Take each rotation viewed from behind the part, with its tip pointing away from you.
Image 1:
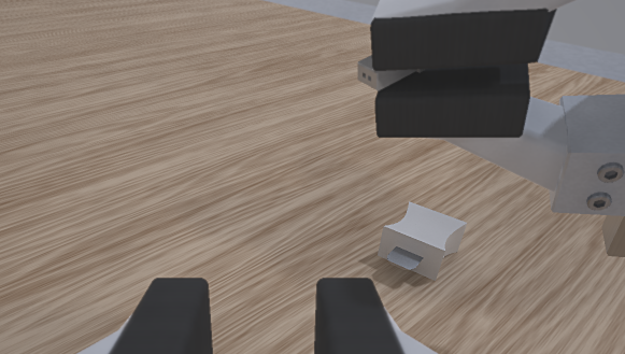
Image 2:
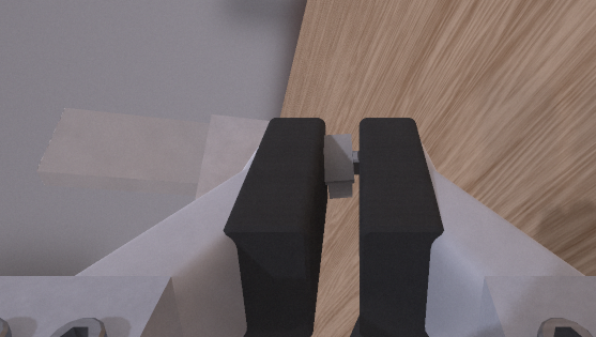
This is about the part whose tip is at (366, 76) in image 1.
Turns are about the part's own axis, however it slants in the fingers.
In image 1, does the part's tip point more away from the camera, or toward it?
toward
